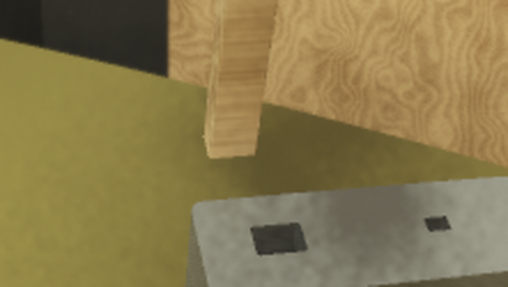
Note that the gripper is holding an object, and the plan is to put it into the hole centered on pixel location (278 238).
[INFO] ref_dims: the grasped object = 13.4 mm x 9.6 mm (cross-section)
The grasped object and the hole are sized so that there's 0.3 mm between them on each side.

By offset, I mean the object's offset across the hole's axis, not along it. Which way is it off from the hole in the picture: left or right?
Left
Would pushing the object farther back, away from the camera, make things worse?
Yes
